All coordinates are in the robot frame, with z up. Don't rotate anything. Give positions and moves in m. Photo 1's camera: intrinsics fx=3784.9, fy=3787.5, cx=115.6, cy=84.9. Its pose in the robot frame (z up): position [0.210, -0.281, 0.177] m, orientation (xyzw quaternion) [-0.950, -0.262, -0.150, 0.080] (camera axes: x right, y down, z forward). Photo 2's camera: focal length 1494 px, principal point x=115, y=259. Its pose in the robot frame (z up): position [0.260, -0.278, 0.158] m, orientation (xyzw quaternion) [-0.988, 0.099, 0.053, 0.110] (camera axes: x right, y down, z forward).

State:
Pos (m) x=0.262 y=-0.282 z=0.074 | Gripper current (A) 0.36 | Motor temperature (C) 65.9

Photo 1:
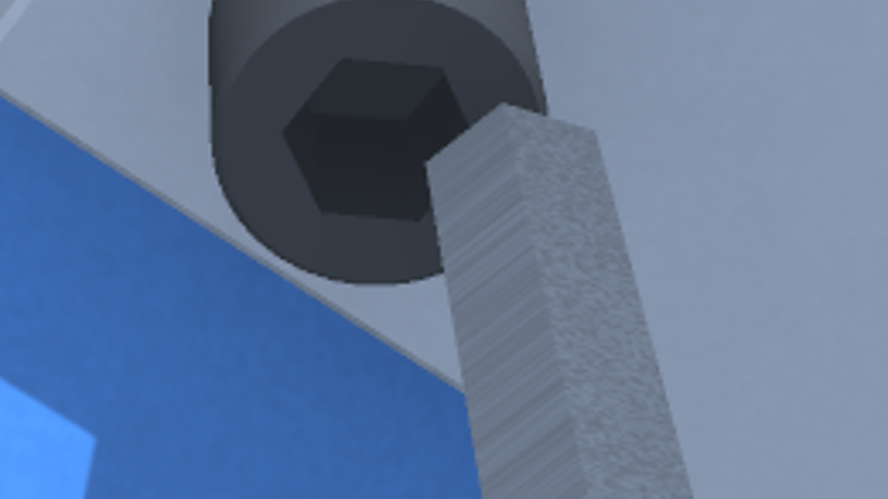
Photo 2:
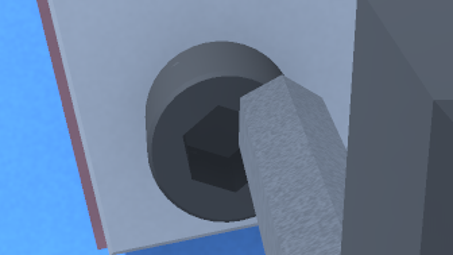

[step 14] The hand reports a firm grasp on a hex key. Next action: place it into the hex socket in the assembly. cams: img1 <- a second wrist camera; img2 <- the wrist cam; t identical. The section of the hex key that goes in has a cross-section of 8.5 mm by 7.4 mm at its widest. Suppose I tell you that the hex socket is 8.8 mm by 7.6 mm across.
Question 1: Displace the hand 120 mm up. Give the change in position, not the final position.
x=0.000 y=0.000 z=0.120
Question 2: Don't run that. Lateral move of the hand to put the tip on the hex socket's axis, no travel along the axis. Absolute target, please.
x=0.257 y=-0.284 z=0.072
